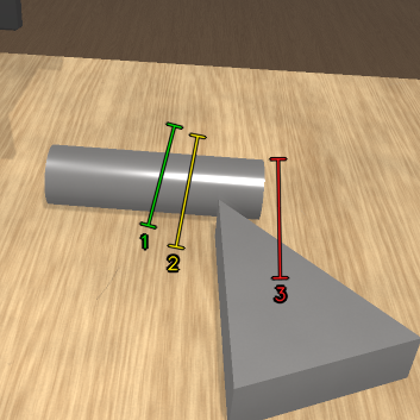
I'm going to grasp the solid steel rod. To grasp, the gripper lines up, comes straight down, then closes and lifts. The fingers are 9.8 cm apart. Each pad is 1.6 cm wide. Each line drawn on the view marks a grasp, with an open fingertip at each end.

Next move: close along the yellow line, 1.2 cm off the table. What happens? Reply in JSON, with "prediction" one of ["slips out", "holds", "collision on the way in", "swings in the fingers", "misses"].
{"prediction": "holds"}
